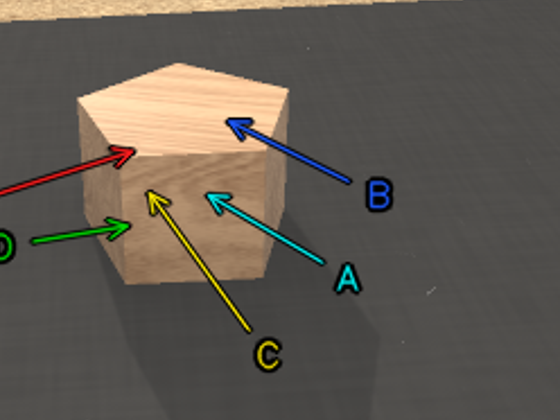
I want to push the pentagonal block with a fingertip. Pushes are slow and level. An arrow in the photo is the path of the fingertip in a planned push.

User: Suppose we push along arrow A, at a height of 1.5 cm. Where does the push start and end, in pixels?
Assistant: From [322, 262] to [209, 195]

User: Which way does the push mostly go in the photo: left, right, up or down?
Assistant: left

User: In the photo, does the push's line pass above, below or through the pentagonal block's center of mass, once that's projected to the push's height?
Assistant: Through it

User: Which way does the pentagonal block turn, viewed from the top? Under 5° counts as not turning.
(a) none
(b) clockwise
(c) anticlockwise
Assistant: a
